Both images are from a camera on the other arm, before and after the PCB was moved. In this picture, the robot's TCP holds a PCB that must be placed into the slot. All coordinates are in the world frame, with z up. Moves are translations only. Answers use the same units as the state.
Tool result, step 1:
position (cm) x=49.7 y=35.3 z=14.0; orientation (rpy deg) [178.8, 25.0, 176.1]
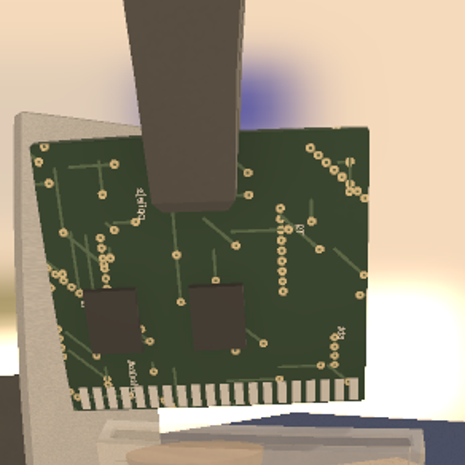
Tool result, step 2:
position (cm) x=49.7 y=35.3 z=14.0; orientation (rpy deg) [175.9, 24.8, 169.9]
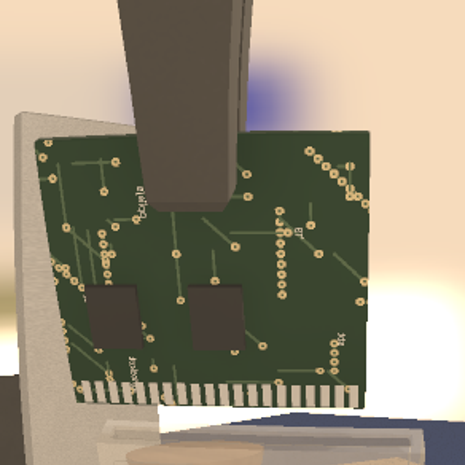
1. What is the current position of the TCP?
x=49.7 y=35.3 z=14.0
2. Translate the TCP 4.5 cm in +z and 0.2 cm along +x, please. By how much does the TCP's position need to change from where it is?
x=0.2 y=0.0 z=4.5
